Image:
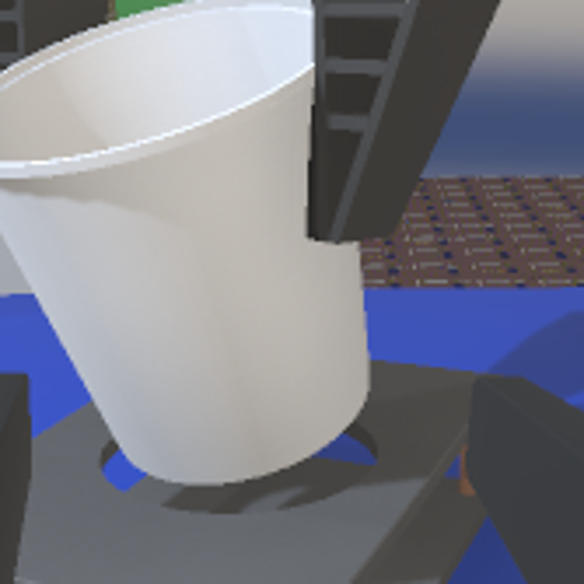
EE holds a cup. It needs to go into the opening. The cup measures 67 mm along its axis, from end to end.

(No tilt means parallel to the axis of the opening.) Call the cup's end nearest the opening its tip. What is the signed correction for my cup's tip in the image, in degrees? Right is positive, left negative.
-12.3°

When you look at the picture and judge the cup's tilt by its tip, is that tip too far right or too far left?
The tip is too far right.

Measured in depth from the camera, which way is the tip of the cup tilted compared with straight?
Away from the camera
